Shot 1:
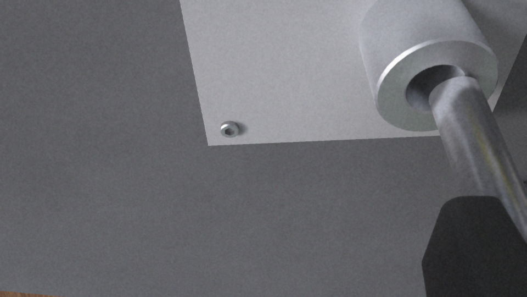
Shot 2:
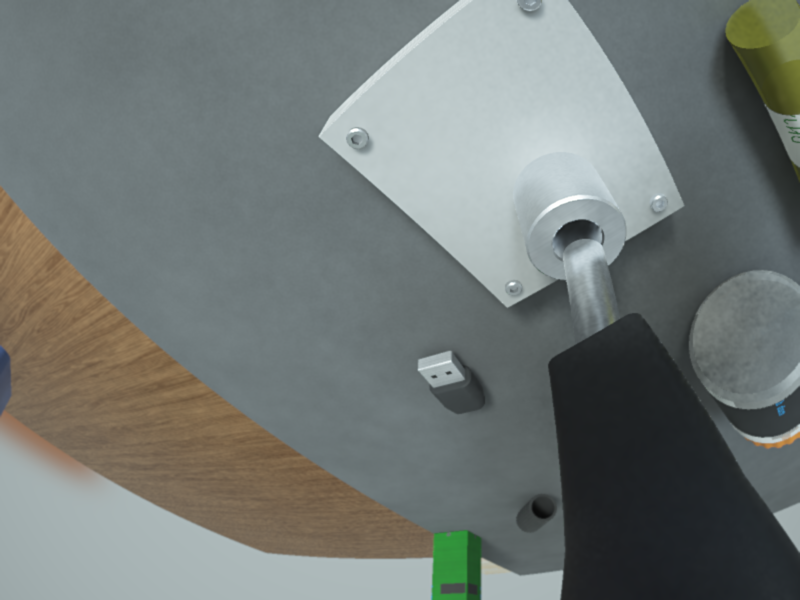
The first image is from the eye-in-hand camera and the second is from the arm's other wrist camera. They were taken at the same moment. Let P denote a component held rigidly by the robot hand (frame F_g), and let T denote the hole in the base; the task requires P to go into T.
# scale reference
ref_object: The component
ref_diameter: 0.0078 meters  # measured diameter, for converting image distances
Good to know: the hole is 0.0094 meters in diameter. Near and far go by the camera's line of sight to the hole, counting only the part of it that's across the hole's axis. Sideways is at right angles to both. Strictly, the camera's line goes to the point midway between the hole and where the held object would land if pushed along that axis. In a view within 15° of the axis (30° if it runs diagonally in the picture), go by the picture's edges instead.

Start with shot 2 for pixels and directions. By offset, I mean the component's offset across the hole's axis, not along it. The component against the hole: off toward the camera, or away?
away
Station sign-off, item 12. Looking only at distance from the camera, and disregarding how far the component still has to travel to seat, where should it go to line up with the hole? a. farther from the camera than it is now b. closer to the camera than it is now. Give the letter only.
b
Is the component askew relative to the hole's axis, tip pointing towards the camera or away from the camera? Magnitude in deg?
towards, 2 degrees
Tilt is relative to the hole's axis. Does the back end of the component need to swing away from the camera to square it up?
No
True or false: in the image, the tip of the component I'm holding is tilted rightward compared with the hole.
True
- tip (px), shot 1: [454, 94]
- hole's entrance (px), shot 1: [436, 90]
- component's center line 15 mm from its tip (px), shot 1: [485, 174]
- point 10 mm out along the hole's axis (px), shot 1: [455, 135]
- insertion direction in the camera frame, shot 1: [-0.01, -0.73, 0.68]
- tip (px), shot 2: [583, 254]
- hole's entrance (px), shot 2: [578, 242]
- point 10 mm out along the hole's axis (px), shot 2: [592, 280]
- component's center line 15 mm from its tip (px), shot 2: [596, 321]
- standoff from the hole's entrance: 0.6 mm
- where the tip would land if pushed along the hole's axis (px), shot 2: [582, 252]
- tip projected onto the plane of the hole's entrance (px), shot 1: [453, 91]
